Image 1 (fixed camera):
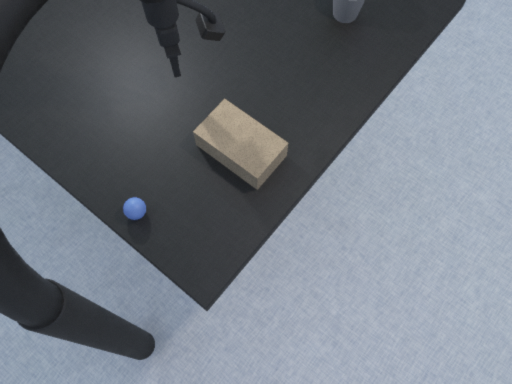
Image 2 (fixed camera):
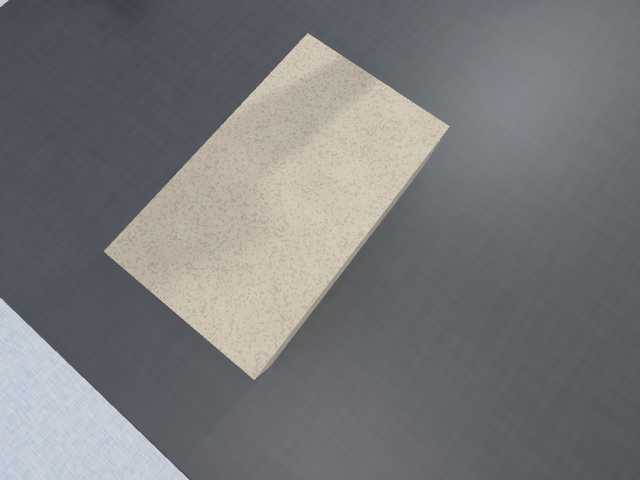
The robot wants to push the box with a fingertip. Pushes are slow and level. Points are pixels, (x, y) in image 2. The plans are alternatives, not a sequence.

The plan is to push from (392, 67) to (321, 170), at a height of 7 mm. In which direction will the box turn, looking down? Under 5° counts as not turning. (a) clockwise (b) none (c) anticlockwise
b

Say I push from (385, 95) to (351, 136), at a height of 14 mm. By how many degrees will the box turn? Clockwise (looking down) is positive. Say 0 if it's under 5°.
0

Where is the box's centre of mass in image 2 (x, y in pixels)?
(288, 204)
